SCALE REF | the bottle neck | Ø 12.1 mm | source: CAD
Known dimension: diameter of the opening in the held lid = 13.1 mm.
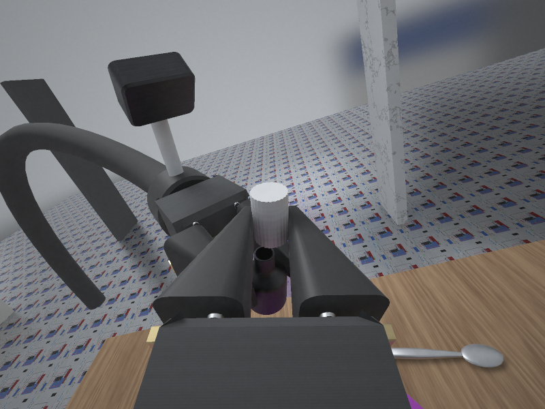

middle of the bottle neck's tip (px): (264, 253)
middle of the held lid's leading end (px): (271, 236)
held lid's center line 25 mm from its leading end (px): (269, 197)
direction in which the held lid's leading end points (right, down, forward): [0.04, 0.83, 0.56]
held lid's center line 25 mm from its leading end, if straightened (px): (270, 199)
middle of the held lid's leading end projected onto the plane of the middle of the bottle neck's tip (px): (272, 250)

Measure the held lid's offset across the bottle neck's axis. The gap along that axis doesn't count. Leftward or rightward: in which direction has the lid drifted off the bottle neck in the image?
Rightward

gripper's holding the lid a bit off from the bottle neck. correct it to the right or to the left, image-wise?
to the left

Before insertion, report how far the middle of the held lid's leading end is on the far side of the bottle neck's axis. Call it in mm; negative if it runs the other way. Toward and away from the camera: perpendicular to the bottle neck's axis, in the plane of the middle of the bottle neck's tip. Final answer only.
1.9

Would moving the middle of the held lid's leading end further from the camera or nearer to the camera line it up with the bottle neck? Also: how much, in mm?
nearer, 1.9 mm

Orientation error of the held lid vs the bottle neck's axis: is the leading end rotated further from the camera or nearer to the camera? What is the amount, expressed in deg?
nearer, 4°

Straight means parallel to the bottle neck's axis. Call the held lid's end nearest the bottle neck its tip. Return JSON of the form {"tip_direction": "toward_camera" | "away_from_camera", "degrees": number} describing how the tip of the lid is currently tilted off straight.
{"tip_direction": "toward_camera", "degrees": 4}
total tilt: 4°
